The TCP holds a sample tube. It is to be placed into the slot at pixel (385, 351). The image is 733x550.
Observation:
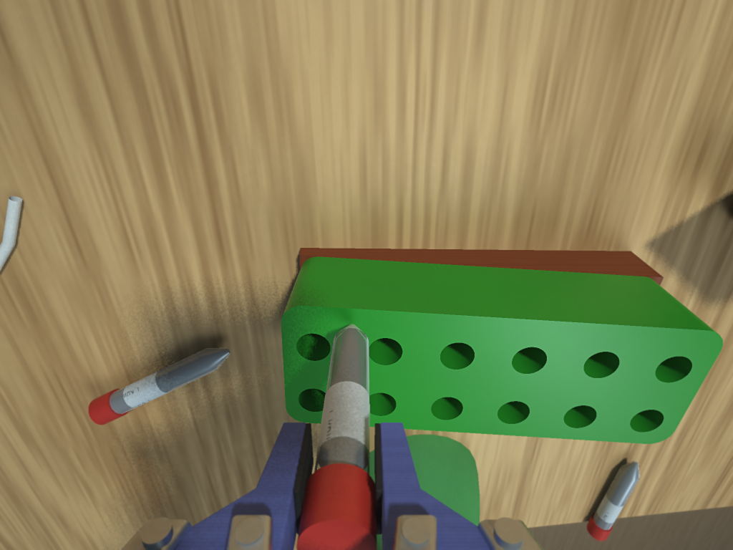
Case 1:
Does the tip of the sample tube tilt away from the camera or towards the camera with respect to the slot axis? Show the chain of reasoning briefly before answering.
If it were straight, the sample tube would be seen about 36° from end-on
It's seen about 30° from end-on
Its tail end leans 36 - 30 = 6° towards the camera, so its tip points away from the camera
Final answer: away
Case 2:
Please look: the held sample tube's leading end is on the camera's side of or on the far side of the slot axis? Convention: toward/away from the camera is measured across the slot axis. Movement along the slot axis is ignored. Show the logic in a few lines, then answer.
Tip at (352, 327), slot at (385, 351)
Gap along the axis ≈ 2.5 mm
Pushed straight in, it lands at (352, 323)
Its miss has a component of 26.6 px towards the camera
Scale that way ≈ 2.13 px/mm
Offset = 26.6 / 2.13 = 12.5 mm
Final answer: camera's side
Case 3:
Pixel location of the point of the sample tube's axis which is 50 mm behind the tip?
(345, 425)
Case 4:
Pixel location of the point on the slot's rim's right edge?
(402, 352)
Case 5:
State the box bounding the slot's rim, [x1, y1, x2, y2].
[368, 338, 402, 365]
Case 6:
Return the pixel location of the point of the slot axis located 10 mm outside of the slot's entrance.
(385, 369)
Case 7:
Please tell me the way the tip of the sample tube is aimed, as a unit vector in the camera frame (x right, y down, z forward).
[0.00, -0.37, 0.93]
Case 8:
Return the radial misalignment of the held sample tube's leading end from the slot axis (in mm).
17.9 mm
